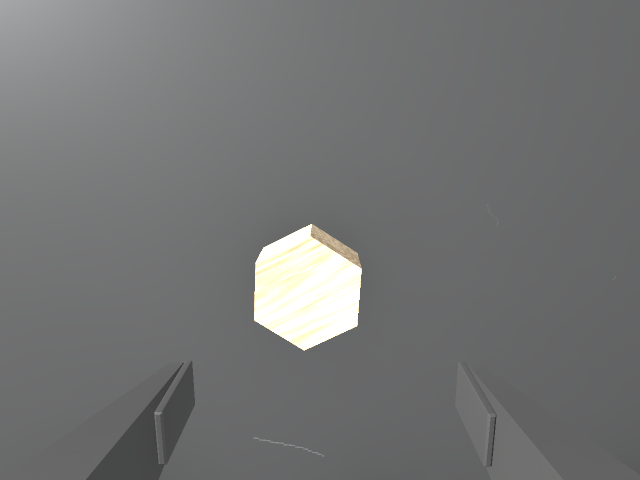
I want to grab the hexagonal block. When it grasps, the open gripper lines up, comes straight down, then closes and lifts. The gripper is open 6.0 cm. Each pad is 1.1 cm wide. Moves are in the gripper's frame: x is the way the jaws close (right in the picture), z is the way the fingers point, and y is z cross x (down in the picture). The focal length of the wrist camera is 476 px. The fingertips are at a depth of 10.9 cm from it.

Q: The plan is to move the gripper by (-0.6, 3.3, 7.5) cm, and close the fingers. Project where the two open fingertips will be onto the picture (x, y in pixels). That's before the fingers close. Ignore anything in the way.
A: (235, 359) and (385, 359)

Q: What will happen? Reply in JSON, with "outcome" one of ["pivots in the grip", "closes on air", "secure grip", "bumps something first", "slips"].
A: {"outcome": "closes on air"}
